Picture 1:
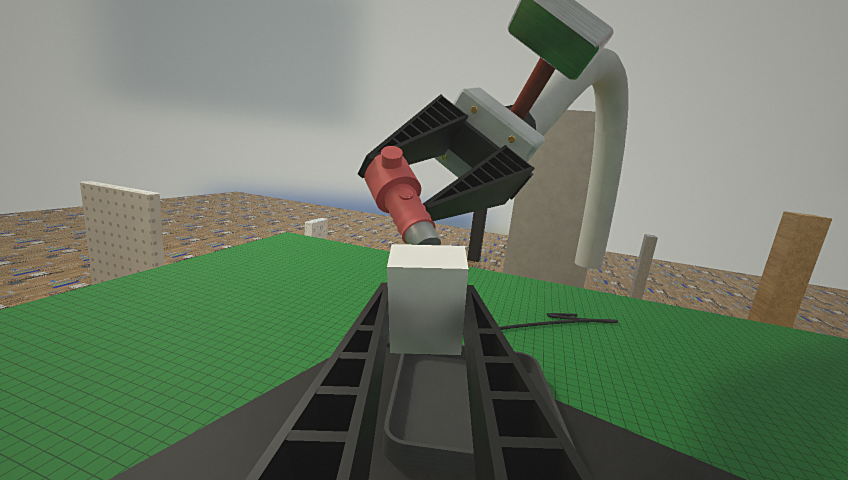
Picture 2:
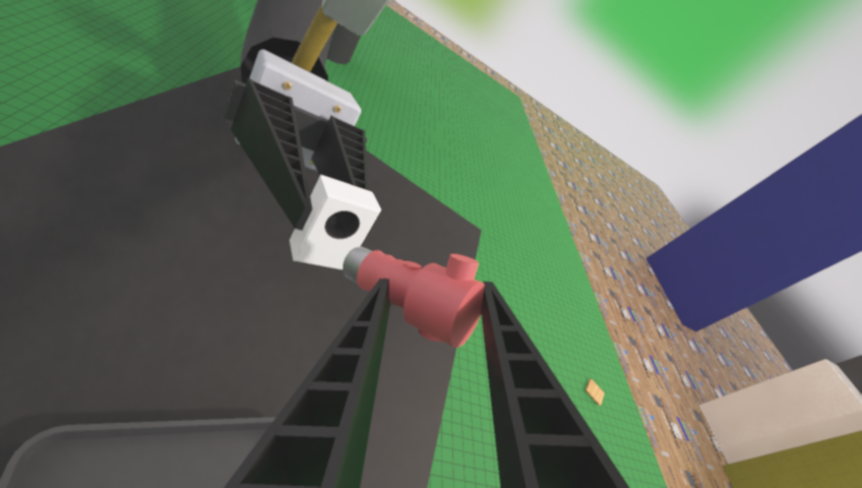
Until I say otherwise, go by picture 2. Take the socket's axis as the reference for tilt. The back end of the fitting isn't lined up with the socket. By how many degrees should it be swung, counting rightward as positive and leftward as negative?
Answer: -34°
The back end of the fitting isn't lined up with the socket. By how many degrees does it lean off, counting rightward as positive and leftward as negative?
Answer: +34°
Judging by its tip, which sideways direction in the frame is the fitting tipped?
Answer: Left
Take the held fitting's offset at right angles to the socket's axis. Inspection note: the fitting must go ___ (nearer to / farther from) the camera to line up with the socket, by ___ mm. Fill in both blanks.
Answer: Nearer to, 1.9 mm
